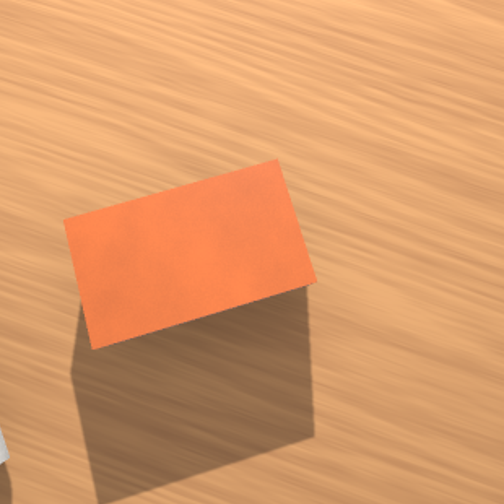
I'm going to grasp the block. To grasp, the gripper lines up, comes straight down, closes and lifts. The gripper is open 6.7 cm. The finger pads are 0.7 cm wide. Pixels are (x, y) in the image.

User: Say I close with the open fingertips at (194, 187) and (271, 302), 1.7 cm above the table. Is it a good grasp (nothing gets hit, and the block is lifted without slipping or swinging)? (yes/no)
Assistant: yes
